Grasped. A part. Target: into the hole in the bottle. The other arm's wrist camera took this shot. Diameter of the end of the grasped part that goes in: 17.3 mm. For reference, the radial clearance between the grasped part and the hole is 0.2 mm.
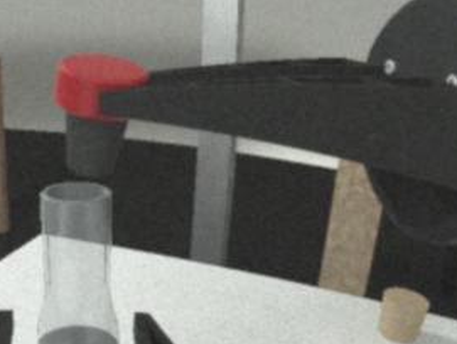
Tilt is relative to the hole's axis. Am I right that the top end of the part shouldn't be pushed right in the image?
Yes
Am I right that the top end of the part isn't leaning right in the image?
No
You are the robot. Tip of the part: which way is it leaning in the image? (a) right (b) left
b
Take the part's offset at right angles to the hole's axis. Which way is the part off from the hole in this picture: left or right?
right
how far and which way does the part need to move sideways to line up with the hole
4 mm left
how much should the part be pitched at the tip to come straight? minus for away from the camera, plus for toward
+13°
